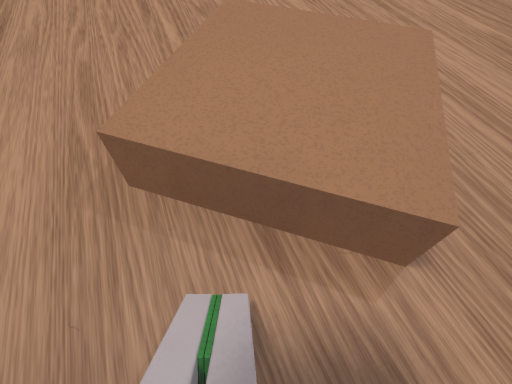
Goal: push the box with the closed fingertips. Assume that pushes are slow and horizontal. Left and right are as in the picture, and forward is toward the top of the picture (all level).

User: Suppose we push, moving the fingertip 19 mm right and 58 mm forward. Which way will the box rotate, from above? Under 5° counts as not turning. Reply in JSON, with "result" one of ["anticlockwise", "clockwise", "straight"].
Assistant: {"result": "straight"}

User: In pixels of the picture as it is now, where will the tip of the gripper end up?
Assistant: [270, 172]

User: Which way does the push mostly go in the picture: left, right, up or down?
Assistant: up
